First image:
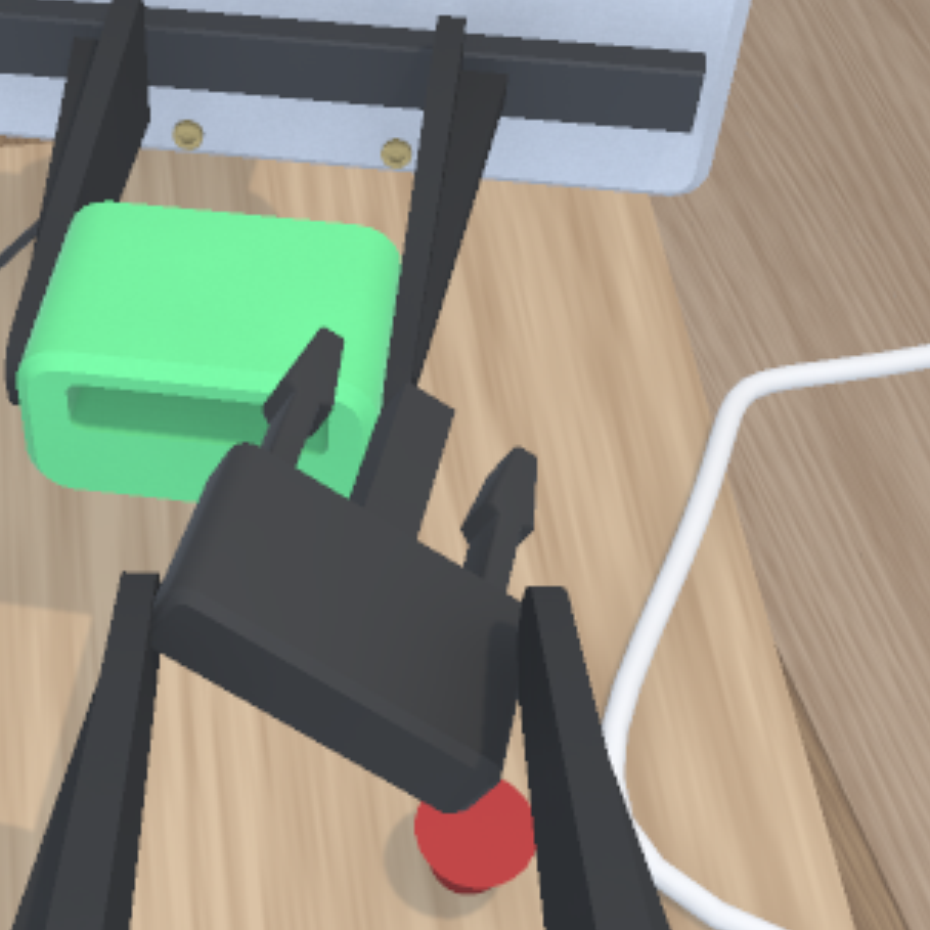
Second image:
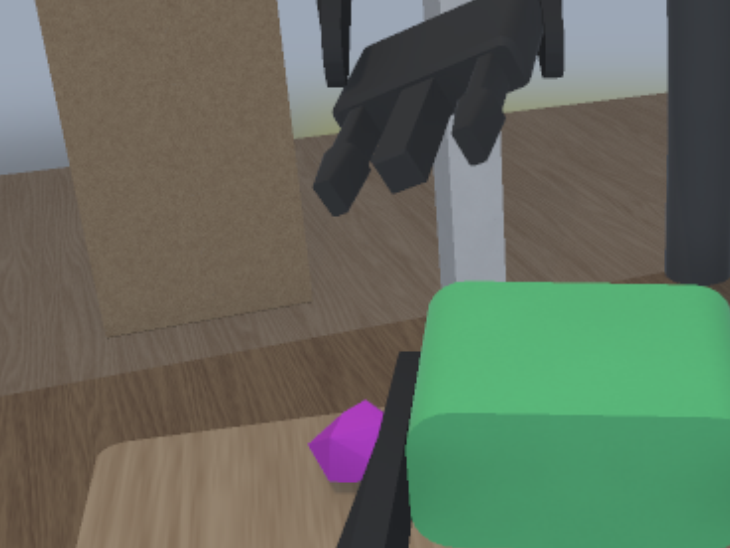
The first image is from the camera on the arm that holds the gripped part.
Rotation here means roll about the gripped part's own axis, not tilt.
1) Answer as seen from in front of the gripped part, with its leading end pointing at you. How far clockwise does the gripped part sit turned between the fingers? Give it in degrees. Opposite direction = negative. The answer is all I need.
-27
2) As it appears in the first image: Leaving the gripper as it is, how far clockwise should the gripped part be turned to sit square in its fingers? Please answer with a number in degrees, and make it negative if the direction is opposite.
-27
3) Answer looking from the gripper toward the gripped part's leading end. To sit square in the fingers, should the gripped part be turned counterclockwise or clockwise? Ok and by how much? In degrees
Counterclockwise, 27°
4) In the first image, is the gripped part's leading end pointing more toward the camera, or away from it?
Away
